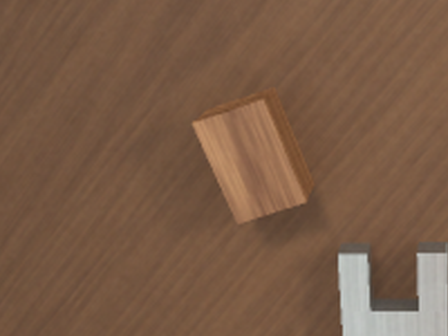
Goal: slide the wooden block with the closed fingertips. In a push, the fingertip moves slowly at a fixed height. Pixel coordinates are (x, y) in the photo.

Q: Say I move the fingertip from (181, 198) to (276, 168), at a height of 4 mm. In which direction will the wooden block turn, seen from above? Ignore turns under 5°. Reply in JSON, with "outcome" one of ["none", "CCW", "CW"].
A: {"outcome": "CCW"}

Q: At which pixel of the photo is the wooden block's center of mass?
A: (256, 155)

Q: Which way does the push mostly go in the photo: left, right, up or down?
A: right
